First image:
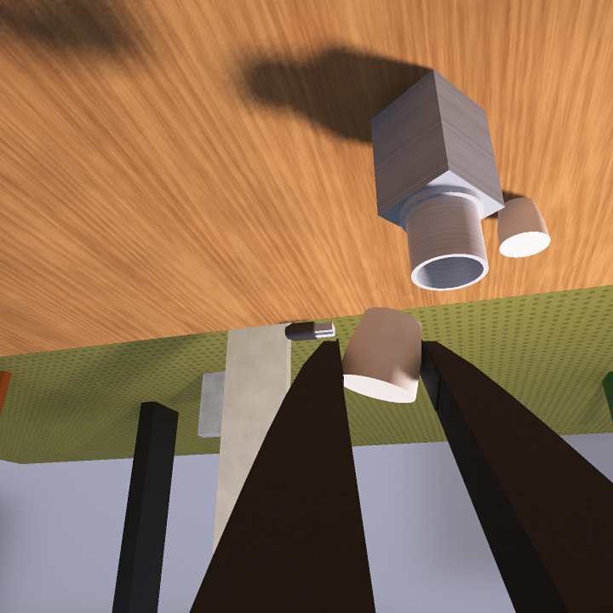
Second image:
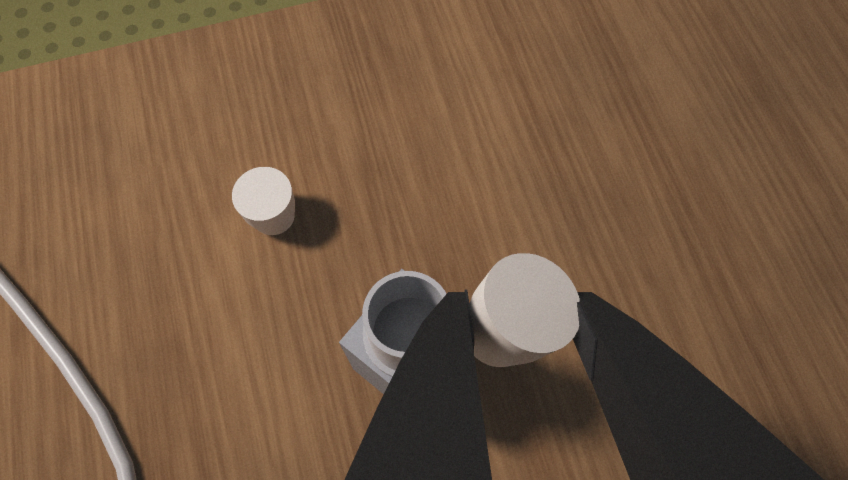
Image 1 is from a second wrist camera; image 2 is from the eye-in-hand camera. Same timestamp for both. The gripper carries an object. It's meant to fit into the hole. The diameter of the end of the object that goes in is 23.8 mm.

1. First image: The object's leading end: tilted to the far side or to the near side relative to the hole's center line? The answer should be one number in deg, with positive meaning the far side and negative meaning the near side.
-1
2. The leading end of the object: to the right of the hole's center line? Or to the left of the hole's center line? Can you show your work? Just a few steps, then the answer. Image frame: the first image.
Leading end at [392, 319], hole at [449, 273]
Gap along the axis ≈ 23.9 mm
Pushed straight in, it lands at [387, 256]
Its miss has a component of 59.7 px left
Scale that way ≈ 2.86 px/mm
Offset = 59.7 / 2.86 = 20.9 mm
Answer: Left
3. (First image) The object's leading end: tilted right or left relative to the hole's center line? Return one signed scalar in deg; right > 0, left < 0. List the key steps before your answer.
Leading end at [392, 319]
20 mm back along its center line: [378, 377]
If it were straight, that would be at [397, 378]
The difference has a component of 19.1 px left
At about 3.22 px/mm, that's 19.1 / 3.22 = 5.9 mm
Its back end leans asin(5.9 / 20) = 17° that way, so its leading end points right
Answer: 17
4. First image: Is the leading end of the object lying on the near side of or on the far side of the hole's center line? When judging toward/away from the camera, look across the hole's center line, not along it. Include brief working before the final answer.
The first image: leading end at [392, 319], hole at [449, 273]
The second image: leading end at [495, 332], hole at [406, 313]
Let g be the gap along the axis, d the offset away from the first image's camera, and s the offset to the right in the first image
s ≈ -20.8 mm
In the first image it looks 12.4 mm out along the axis: 0.88 g + 0.47 d + 0.03 s = 12.4
In the second image it looks -7.3 mm out along the axis: 0.26 g + 0.95 d - 0.15 s = -7.3
Solving: g = 24.2 mm, d = -17.6 mm
Answer: Near side
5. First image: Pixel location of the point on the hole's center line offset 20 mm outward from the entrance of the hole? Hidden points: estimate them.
[456, 323]
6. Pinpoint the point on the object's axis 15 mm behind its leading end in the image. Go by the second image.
[518, 313]
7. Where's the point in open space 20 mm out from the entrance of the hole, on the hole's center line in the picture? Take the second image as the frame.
[405, 294]
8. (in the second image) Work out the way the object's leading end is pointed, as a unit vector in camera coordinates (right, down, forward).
[-0.29, 0.43, 0.86]
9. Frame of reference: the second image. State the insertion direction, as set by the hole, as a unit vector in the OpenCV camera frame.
[0.00, 0.37, 0.93]
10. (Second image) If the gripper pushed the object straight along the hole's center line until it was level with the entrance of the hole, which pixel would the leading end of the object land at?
[487, 351]
